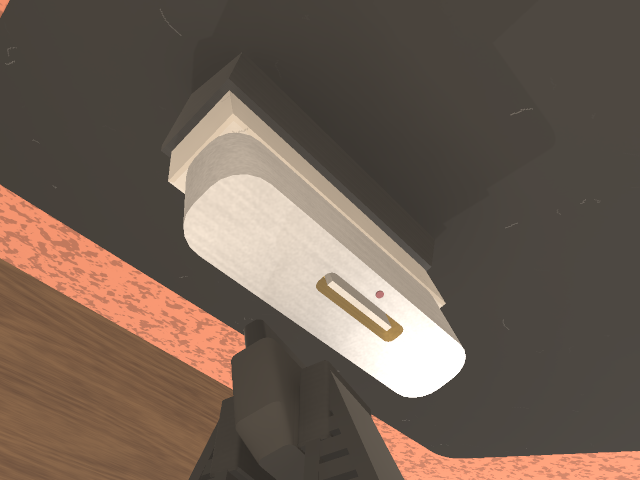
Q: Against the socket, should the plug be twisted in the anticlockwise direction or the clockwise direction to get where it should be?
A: anticlockwise

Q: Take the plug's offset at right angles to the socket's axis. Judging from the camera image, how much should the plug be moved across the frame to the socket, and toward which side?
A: 21.3 mm toward the right

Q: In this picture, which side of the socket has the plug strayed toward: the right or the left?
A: It has strayed toward the left.

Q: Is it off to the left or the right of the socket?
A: left

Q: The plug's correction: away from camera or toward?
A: Toward the camera.
